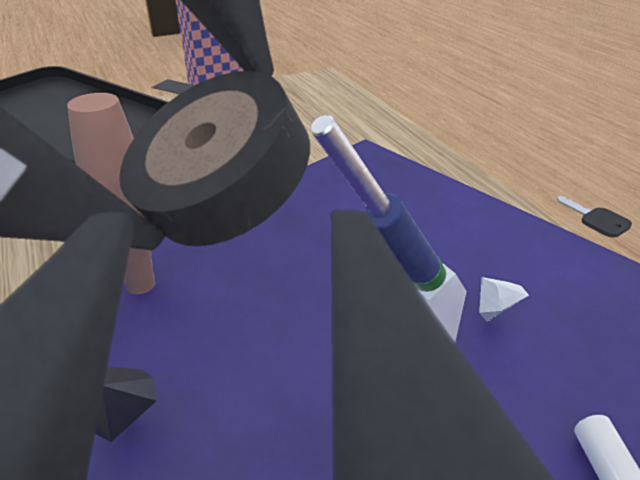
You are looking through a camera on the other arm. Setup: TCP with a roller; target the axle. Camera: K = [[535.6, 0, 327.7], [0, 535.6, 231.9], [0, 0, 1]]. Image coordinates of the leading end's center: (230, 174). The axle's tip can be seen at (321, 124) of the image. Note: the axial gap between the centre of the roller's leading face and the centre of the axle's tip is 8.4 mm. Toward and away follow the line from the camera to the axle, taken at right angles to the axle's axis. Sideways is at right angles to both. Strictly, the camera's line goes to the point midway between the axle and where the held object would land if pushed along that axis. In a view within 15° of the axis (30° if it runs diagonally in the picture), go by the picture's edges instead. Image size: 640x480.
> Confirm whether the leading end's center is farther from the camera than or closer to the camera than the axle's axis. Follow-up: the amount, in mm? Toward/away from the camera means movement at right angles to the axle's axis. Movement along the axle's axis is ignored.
Closer, 2 mm
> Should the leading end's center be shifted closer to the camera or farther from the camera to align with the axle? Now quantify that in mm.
Farther, 2 mm
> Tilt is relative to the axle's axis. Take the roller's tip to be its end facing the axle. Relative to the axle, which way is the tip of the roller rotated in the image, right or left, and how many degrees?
Left, 6 degrees
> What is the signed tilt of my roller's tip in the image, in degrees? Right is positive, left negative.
-6°
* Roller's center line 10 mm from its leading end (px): (210, 148)
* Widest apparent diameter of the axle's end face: 22 px
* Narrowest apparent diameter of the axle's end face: 14 px
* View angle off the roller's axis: 54°
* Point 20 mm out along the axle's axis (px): (284, 72)
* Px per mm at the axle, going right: 3.6
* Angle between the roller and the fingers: 6°
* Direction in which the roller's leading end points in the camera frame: [0.37, 0.57, 0.73]
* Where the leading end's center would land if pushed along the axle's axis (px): (248, 192)
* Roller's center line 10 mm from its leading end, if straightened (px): (207, 151)
